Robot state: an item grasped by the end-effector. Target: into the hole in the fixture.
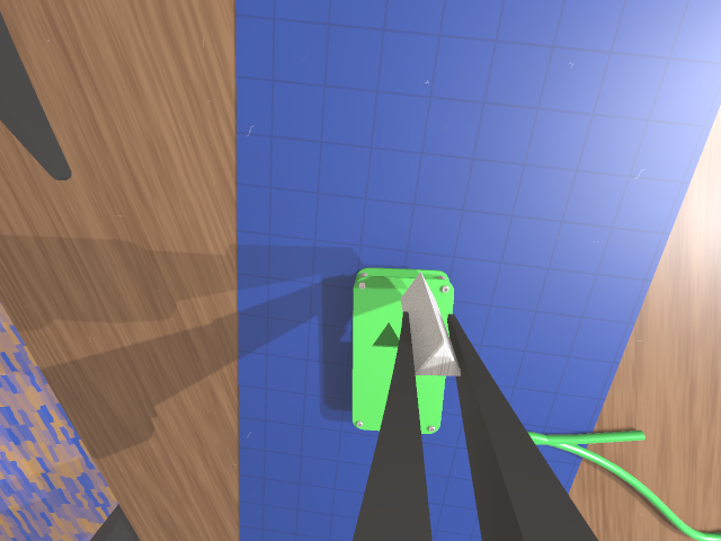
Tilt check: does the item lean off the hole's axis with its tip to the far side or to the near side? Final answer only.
Near side

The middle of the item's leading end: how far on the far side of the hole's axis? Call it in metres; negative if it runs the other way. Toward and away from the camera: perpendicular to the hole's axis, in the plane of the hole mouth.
-0.0355

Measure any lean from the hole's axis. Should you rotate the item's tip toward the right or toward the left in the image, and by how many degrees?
Toward the right, 2.6°
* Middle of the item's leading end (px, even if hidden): x=418, y=289
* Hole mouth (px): x=388, y=338
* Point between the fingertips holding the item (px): x=427, y=315
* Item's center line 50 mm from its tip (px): x=435, y=346
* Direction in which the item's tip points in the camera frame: [0.01, -0.42, 0.91]
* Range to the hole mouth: 21.6 cm
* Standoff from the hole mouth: 0.0123 m
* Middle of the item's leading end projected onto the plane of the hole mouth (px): x=416, y=281
